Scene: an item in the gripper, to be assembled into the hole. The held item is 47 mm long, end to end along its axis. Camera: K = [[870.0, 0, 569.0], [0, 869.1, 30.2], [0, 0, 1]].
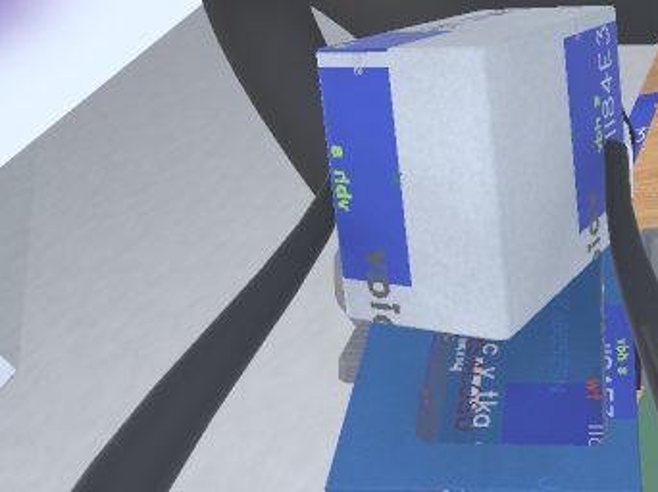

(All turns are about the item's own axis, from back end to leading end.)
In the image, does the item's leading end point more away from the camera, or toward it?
Away
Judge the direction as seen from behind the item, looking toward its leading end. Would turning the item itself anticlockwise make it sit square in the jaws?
Yes
